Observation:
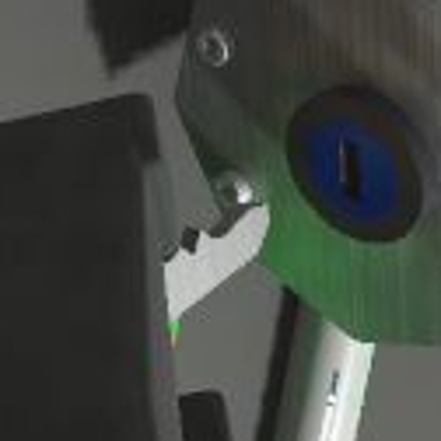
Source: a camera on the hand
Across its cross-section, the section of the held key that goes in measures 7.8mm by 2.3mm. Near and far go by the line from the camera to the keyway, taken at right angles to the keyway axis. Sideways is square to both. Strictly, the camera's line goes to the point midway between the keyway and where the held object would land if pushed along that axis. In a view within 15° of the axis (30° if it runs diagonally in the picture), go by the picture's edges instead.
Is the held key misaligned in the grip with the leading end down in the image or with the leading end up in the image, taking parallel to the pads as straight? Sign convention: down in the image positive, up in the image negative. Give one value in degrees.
+5
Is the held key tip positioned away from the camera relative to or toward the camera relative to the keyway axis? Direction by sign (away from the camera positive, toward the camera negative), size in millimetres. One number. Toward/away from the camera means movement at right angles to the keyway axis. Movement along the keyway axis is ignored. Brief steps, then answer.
Leading end at (260, 211), keyway at (350, 170)
Gap along the axis ≈ 16.8 mm
Pushed straight in, it lands at (347, 151)
Its miss has a component of 9.3 px toward the camera
Scale that way ≈ 5.49 px/mm
Offset = 9.3 / 5.49 = 1.7 mm
So: -1.7
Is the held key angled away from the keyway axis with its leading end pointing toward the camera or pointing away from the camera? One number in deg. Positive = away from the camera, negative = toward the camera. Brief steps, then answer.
If it were straight, the held key would be seen about 52° from end-on
It's seen about 46° from end-on
Its tail end leans 52 - 46 = 6° toward the camera, so its leading end points away from the camera
So: +6
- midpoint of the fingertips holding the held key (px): (86, 307)
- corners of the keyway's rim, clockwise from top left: (339, 138), (358, 144), (361, 202), (342, 195)
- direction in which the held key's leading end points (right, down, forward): [0.70, -0.40, 0.59]
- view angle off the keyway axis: 48°
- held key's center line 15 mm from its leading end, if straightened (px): (173, 271)
